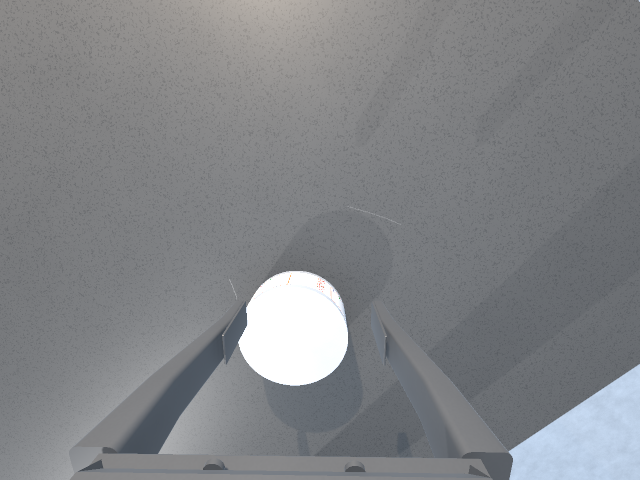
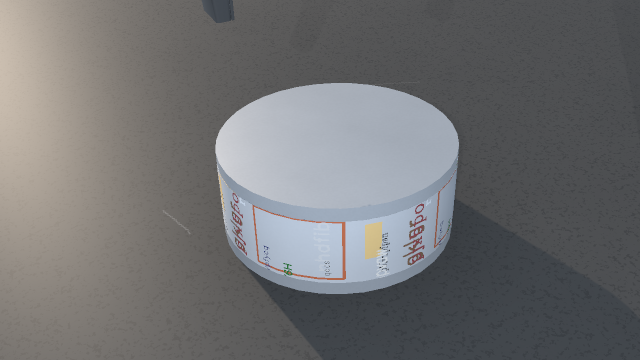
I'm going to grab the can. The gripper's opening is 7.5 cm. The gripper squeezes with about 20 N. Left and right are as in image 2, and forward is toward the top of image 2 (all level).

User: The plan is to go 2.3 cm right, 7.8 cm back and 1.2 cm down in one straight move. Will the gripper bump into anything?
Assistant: No
